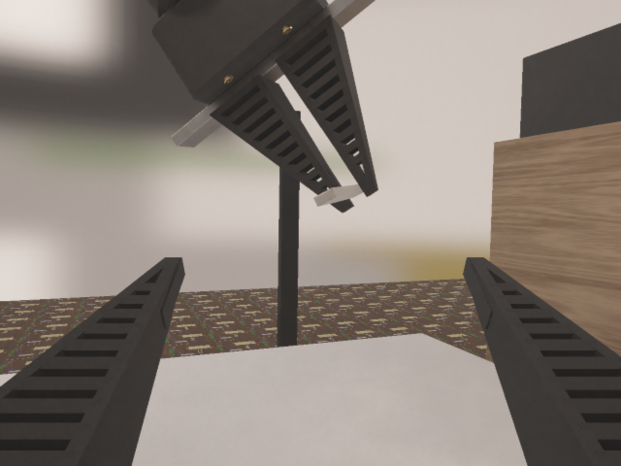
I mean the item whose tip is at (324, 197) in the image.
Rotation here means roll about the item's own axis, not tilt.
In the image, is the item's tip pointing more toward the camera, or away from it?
toward
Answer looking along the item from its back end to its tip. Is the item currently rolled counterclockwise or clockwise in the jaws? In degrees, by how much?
6° counterclockwise
